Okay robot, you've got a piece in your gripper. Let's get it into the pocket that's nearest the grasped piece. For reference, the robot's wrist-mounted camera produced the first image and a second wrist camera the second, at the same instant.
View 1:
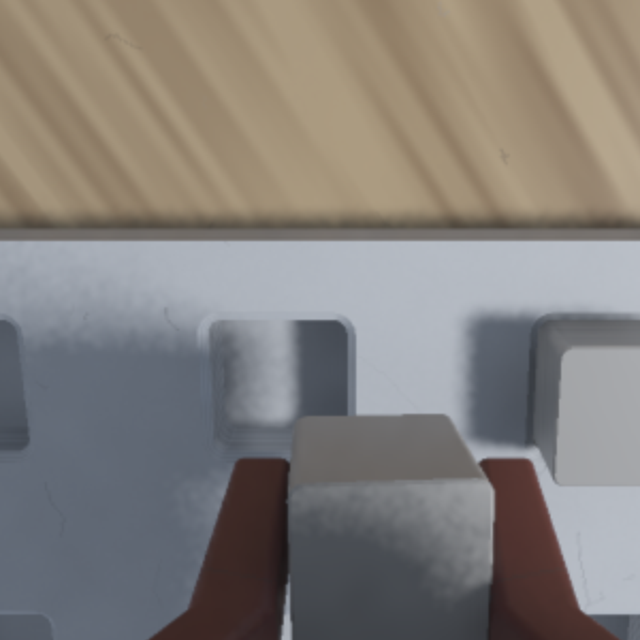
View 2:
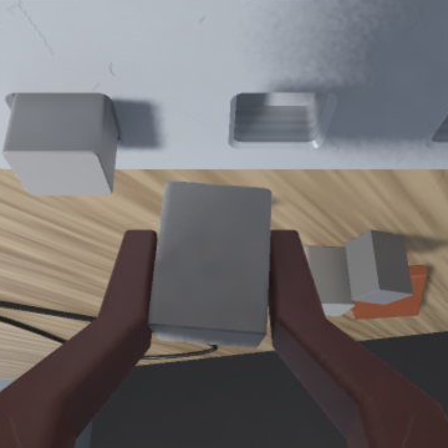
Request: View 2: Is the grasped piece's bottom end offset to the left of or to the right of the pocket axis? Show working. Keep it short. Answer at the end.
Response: Leading end at [217, 203], pocket at [279, 123]
Gap along the axis ≈ 22.1 mm
Pushed straight in, it lands at [217, 107]
Its miss has a component of 61.6 px to the left
Scale that way ≈ 4.71 px/mm
Offset = 61.6 / 4.71 = 13.1 mm
Answer: left
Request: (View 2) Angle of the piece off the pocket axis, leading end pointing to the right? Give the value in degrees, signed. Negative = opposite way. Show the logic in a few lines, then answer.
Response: Leading end at [217, 203]
20 mm back along its center line: [209, 310]
If it were straight, that would be at [218, 308]
The difference has a component of 9.7 px to the left
At about 5.77 px/mm, that's 9.7 / 5.77 = 1.7 mm
Its tail end leans asin(1.7 / 20) = 5° that way, so its leading end points to the right
Answer: 5
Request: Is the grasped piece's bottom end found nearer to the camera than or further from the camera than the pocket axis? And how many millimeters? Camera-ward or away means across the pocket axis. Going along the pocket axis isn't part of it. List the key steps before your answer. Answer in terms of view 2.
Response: View 2: leading end at [217, 203], pocket at [279, 123]
View 1: leading end at [373, 491], pocket at [278, 389]
Let g be the gap along the axis, d the offset away from view 2's camera, and s the offset to the right in view 2
s ≈ -13.1 mm
In view 2 it looks 14.0 mm out along the axis: 0.83 g + 0.55 d + 0.04 s = 14.0
In view 1 it looks 7.1 mm out along the axis: 0.31 g - 0.85 d + 0.44 s = 7.1
Solving: g = 22.2 mm, d = -7.0 mm
Answer: 7.0 mm nearer
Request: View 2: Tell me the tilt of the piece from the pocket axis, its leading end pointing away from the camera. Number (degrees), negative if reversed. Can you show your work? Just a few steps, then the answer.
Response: If it were straight, the piece would be seen about 65° from end-on
It's seen about 69° from end-on
Its tail end leans 69 - 65 = 4° further from the camera, so its leading end points nearer to the camera
Answer: -4
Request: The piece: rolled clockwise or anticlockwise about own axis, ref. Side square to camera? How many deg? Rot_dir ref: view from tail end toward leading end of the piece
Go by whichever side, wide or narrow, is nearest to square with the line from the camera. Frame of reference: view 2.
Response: 1° anticlockwise
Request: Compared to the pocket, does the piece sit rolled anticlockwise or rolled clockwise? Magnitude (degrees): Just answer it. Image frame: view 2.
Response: 0°
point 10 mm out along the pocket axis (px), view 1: [269, 411]
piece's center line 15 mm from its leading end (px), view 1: [383, 539]
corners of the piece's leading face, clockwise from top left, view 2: [164, 179], [272, 187], [263, 223], [171, 216]
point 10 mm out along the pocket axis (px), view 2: [282, 163]
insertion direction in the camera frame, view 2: [0.00, -0.89, 0.46]
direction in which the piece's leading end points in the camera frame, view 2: [0.08, -0.92, 0.39]
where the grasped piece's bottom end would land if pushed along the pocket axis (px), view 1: [375, 429]
